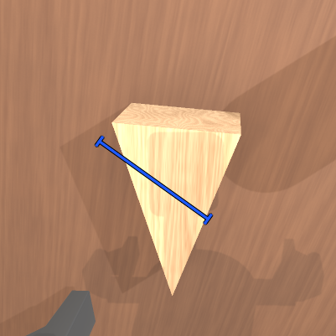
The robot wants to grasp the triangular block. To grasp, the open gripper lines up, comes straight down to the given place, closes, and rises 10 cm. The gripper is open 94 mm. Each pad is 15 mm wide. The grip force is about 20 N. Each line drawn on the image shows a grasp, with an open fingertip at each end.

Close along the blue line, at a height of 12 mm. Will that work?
Yes.
